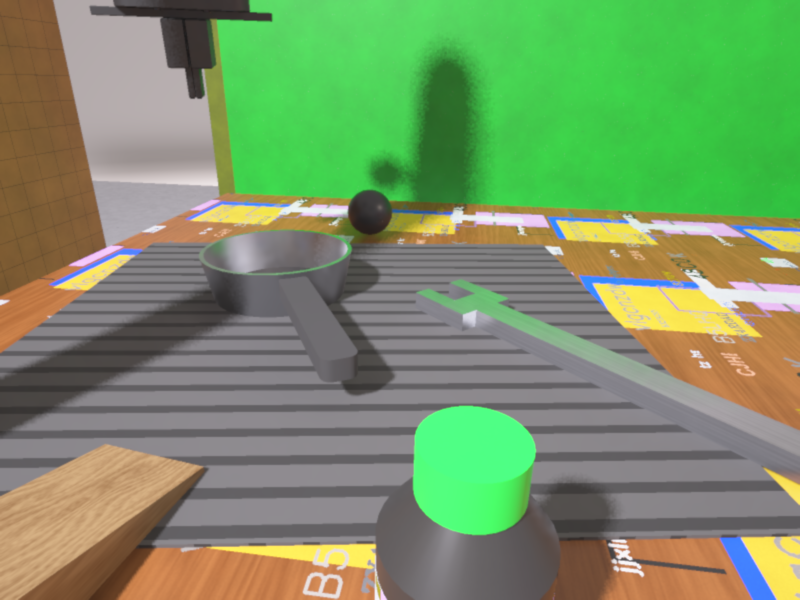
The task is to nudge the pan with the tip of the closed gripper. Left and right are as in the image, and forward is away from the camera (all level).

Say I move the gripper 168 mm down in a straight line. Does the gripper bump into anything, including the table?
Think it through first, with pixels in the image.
Path of the gripper's tip: (197, 97) to (222, 290)
Height above the table: 158 mm to -10 mm
After 120 mm, a finger hits the pan at (210, 244).
Answer: Yes
